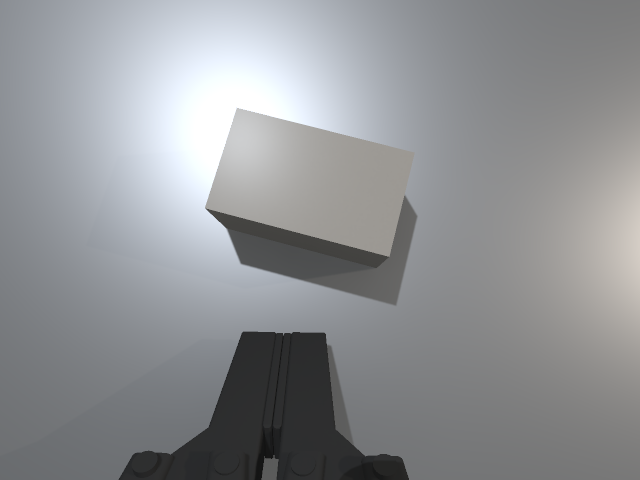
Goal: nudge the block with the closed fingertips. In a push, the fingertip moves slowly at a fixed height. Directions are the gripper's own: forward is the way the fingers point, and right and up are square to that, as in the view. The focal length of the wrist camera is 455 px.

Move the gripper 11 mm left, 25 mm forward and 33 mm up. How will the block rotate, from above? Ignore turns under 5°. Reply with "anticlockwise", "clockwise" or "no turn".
clockwise
